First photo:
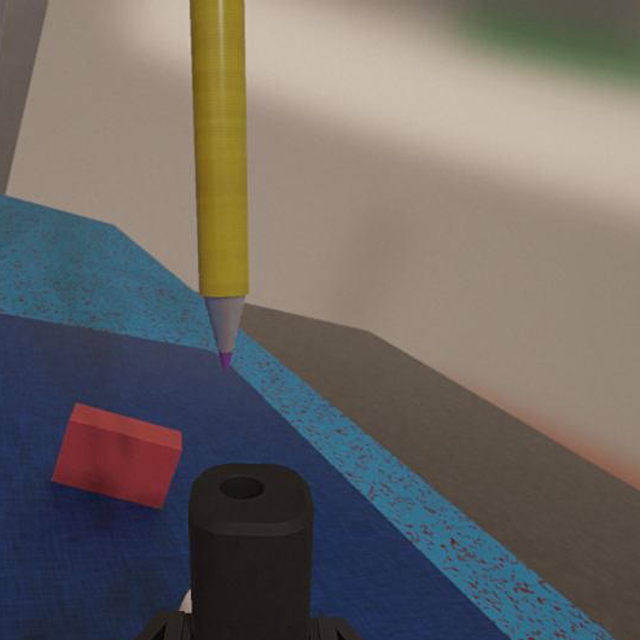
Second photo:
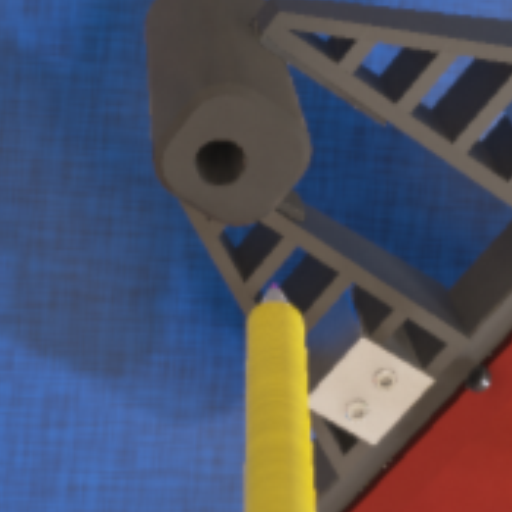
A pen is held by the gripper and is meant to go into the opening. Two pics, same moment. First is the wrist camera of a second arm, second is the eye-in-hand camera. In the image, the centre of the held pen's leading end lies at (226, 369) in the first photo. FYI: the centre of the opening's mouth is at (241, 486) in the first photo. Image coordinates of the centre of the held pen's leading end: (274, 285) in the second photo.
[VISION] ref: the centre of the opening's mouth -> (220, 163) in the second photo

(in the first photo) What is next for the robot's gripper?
Tilt the pen's back end 6° toward the viewer, pivoting on its leading end. Move the pen 2 mm to the right and 8 mm away from the viewer. Then slide it straight in.
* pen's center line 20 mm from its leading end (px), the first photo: (222, 227)
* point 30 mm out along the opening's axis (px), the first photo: (240, 315)
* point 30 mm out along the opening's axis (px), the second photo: (236, 264)
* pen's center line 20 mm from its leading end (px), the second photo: (276, 364)
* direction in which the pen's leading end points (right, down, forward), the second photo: [0.09, -0.33, 0.94]
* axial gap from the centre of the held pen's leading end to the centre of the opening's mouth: 24 mm
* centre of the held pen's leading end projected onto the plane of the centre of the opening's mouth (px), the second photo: (256, 202)
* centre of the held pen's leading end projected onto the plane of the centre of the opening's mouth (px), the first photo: (227, 514)
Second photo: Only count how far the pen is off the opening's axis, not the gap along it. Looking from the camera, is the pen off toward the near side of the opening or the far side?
Far side
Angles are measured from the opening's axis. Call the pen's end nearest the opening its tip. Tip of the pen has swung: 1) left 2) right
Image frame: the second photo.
2
